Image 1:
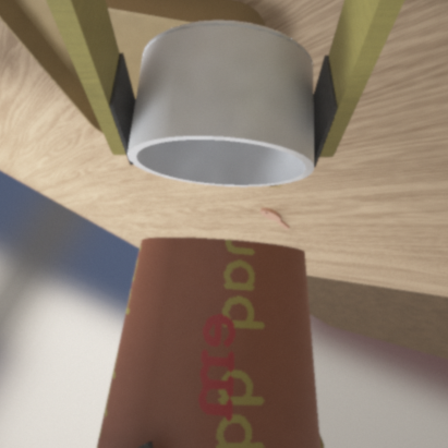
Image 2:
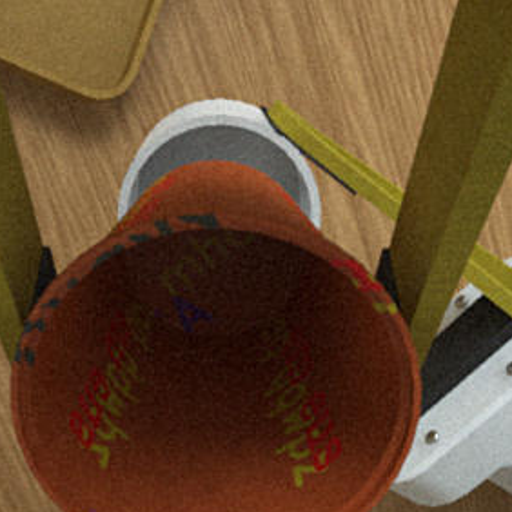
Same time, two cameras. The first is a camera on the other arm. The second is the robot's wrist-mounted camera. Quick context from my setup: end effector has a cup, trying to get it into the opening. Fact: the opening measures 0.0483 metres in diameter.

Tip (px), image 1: (222, 247)
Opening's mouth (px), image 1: (220, 166)
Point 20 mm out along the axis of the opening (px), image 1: (215, 237)
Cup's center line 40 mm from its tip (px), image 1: (211, 422)
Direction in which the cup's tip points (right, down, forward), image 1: [0.07, -0.93, 0.36]
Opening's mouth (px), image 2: (219, 219)
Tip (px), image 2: (215, 253)
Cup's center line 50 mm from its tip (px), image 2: (215, 345)
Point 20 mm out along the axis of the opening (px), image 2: (219, 242)
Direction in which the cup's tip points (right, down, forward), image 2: [0.00, -0.42, 0.91]
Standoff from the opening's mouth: 22 mm
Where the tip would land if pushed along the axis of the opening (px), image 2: (215, 227)
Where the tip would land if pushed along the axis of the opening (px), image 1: (228, 166)
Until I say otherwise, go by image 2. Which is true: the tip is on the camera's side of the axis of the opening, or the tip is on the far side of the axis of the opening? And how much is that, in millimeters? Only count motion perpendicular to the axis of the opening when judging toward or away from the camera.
Far side, 2 mm
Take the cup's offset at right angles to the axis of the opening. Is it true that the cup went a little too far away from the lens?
Yes
